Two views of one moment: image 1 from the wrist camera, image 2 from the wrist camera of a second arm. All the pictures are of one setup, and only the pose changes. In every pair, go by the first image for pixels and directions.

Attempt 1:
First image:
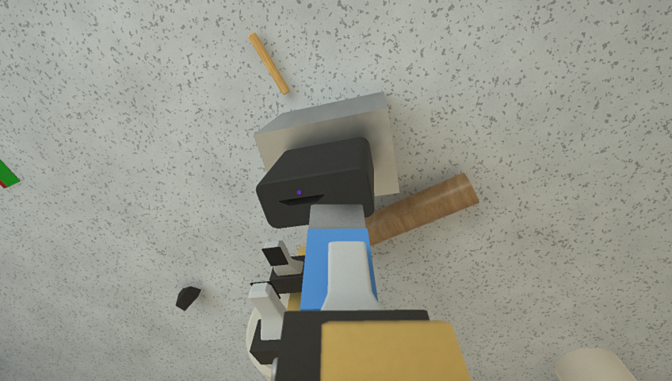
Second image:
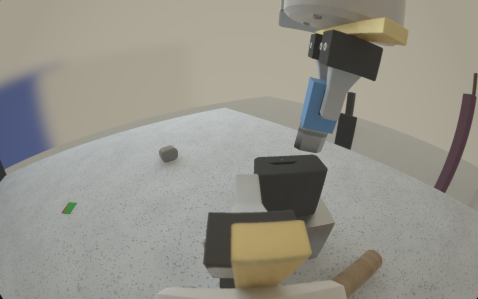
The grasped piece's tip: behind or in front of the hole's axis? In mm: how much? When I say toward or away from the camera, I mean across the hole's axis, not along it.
in front, 8.5 mm

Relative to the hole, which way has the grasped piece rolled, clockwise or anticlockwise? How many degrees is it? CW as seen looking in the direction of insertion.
clockwise, 13 degrees

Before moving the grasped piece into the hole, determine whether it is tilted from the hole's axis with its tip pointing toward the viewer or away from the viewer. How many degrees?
toward, 6 degrees

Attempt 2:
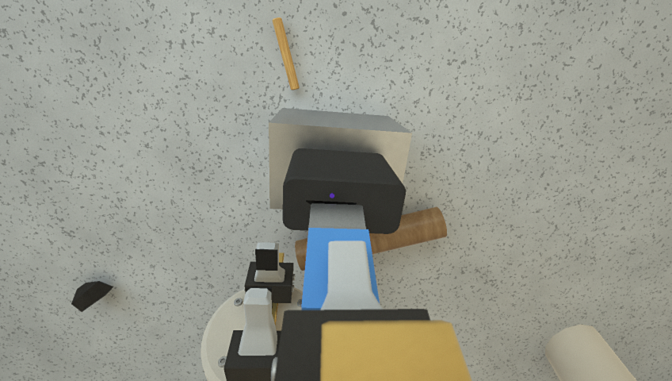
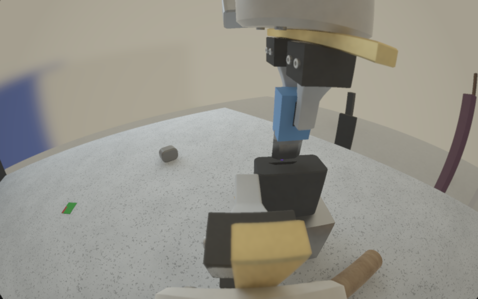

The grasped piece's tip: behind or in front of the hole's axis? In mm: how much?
in front, 0.8 mm

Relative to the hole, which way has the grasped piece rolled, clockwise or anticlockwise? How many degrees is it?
anticlockwise, 2 degrees

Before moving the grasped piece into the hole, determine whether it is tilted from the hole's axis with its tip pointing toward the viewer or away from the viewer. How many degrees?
toward, 12 degrees

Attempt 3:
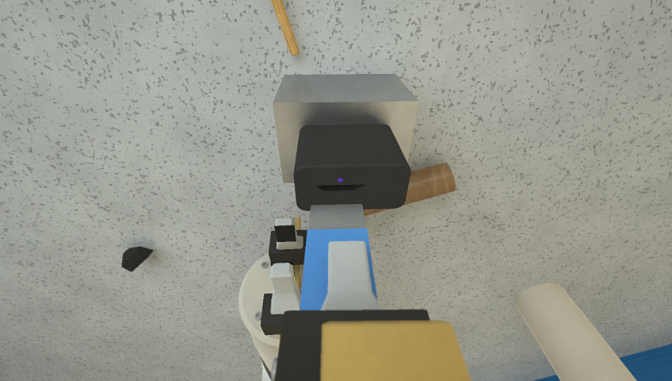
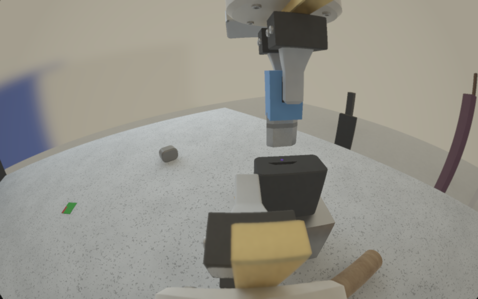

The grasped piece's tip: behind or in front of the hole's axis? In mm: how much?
in front, 0.3 mm

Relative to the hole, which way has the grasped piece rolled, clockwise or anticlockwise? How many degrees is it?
anticlockwise, 1 degree

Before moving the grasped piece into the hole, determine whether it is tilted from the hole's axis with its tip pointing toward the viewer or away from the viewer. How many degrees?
0 degrees

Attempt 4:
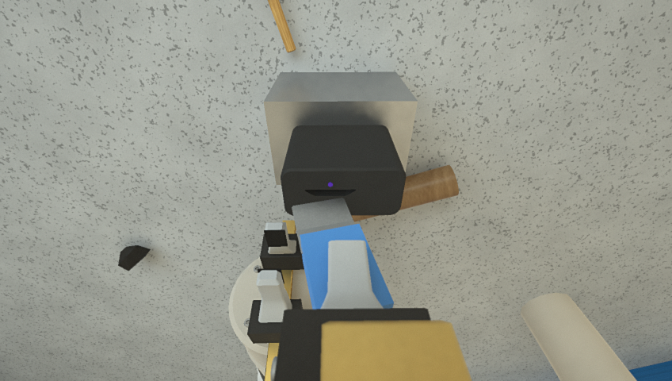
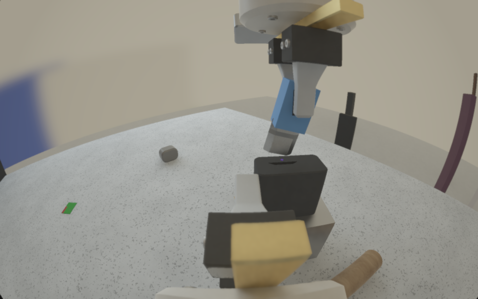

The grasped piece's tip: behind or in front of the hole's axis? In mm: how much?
in front, 0.2 mm

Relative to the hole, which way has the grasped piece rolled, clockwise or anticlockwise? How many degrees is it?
0 degrees

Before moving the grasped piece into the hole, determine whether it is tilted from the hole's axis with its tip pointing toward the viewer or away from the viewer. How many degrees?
toward, 4 degrees

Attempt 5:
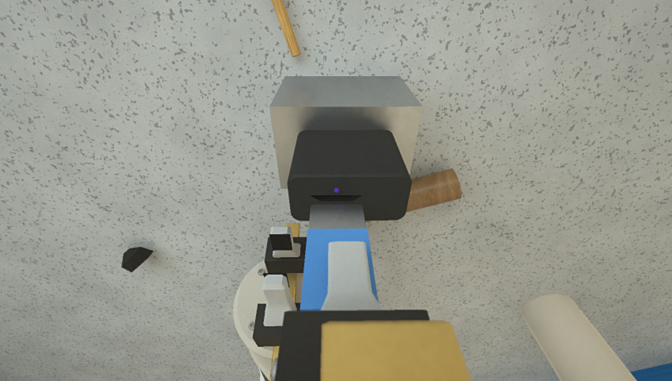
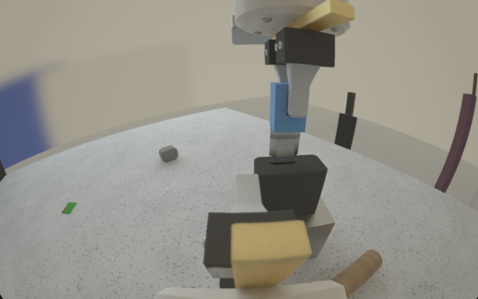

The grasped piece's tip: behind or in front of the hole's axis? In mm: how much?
0.0 mm

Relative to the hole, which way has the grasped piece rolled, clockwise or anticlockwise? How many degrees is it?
0 degrees

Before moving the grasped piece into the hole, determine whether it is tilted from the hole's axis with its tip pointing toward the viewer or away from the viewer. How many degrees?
0 degrees
